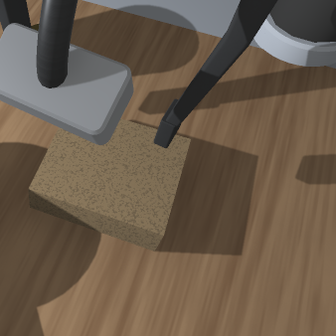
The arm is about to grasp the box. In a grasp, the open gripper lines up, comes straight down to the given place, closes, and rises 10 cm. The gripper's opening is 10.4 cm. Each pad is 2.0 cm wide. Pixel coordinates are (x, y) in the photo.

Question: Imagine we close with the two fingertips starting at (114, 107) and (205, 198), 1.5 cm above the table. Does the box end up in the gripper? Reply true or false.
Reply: false
